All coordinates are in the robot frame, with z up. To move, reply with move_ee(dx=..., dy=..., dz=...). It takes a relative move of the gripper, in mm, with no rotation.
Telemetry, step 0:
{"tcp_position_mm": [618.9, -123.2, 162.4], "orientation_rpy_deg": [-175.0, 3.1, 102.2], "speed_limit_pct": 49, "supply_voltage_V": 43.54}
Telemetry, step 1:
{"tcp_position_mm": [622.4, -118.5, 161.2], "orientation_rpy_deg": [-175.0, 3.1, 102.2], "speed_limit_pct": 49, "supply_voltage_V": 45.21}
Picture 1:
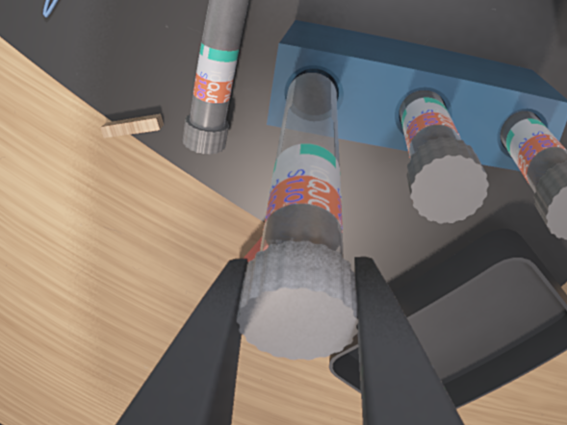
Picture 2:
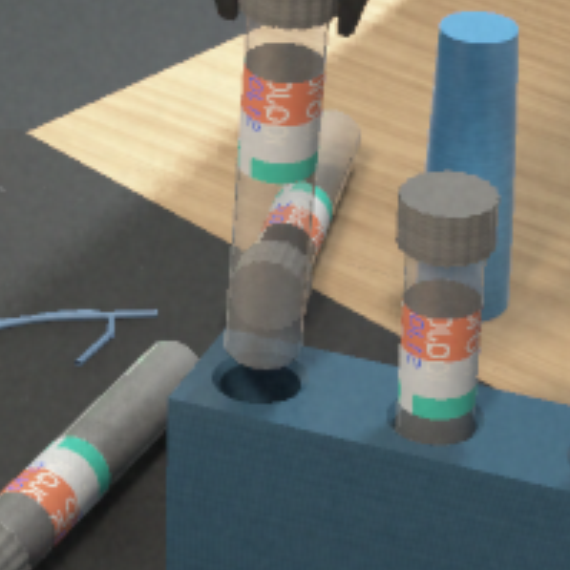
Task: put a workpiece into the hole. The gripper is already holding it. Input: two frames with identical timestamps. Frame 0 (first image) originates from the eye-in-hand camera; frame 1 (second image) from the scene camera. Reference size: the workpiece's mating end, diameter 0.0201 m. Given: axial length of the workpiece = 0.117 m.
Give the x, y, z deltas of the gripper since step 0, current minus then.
[3.5, 4.7, -1.2]
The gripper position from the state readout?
[622.4, -118.5, 161.2]
